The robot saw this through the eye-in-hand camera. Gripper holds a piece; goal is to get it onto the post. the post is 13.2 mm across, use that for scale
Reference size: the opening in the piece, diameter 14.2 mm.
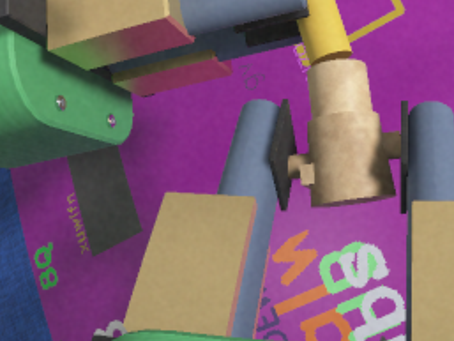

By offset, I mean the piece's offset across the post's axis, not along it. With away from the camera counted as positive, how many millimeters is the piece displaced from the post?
-3.3 mm
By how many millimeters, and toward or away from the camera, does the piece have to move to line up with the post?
3.3 mm away from the camera.
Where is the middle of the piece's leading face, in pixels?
(336, 68)
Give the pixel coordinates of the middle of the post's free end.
(331, 59)
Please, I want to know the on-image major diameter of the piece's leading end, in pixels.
59 px
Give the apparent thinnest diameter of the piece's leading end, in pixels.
18 px
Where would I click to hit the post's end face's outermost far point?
(333, 65)
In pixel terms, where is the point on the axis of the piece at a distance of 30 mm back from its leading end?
(349, 170)
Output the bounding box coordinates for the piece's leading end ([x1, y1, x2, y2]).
[306, 58, 365, 77]
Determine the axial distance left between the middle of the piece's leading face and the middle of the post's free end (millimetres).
4.0 mm
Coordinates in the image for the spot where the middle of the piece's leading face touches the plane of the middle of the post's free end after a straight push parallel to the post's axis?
(332, 56)
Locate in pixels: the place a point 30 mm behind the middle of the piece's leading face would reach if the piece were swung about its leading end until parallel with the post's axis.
(368, 166)
